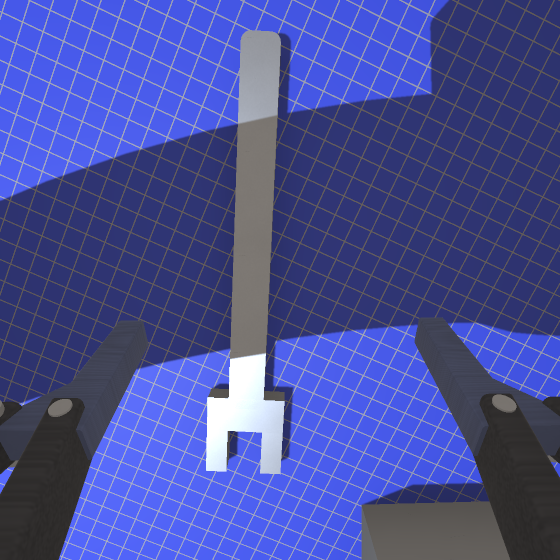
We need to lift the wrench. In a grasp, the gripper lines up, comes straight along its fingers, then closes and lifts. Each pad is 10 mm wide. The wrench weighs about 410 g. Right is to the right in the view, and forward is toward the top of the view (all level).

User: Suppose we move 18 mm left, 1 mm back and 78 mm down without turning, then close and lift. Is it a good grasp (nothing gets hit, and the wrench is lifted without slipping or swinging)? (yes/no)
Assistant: yes

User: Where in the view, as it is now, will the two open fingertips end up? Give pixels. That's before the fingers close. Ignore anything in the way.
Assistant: (166, 292) and (327, 290)

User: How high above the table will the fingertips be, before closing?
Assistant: 7 mm

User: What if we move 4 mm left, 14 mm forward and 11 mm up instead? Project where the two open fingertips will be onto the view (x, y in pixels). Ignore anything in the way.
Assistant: (112, 294) and (419, 291)
